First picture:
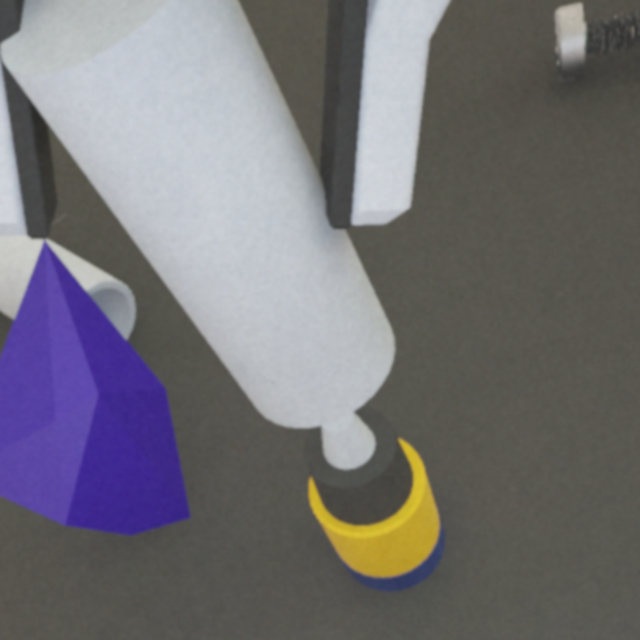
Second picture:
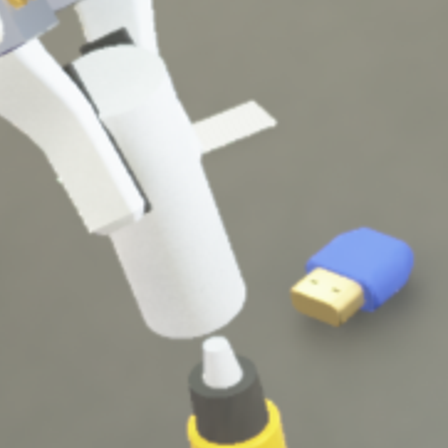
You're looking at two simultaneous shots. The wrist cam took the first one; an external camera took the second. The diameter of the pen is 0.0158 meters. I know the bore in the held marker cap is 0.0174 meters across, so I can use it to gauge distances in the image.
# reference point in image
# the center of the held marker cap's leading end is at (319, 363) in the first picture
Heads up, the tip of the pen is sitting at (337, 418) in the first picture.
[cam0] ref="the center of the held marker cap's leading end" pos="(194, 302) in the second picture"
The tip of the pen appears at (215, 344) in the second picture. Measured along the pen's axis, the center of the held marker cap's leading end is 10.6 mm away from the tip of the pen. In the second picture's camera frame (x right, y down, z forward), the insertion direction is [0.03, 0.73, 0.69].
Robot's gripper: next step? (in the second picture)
Swing the held marker cap's tail end 6.2° to the right and 4.3° away from the viewer, pivoting on its lower end. Shift the held marker cap 2.2 mm to the right and 1.1 mm toward the viewer. Then guide it straight on.
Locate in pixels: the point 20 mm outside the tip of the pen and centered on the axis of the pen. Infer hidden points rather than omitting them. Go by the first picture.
(301, 338)
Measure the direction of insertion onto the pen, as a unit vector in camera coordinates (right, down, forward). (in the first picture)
[0.34, 0.44, 0.83]
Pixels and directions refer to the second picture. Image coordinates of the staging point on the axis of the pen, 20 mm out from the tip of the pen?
(197, 266)
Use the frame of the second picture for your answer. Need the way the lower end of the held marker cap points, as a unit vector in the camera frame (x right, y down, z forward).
[0.11, 0.65, 0.75]
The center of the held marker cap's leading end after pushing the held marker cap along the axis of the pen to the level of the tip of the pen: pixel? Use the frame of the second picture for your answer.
(204, 343)
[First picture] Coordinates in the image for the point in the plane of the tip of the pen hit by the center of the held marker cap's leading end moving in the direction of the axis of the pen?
(337, 403)
